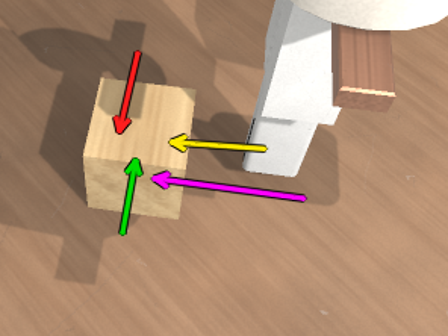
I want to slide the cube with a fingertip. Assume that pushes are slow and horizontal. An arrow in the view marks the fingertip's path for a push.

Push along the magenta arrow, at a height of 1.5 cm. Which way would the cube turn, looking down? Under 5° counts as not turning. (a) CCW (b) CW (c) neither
b
